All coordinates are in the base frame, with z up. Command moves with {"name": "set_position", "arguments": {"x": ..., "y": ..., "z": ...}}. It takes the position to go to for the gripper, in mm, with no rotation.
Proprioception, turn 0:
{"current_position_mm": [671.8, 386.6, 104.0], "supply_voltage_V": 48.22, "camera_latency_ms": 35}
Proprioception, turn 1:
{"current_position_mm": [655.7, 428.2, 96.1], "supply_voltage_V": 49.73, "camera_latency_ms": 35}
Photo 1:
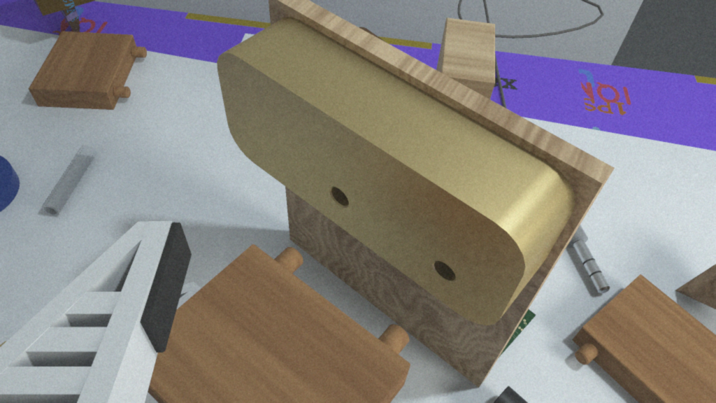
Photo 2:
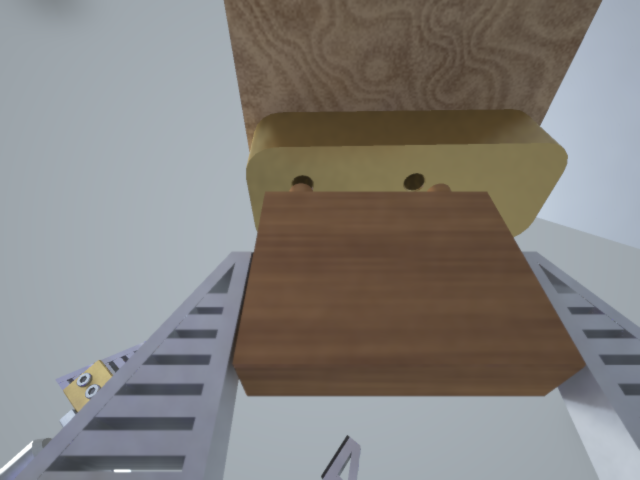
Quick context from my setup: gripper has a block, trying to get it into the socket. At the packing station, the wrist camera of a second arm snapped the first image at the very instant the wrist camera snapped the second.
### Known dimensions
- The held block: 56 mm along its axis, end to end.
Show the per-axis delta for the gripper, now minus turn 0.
[-16.1, 41.6, -7.9]
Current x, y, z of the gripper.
[655.7, 428.2, 96.1]
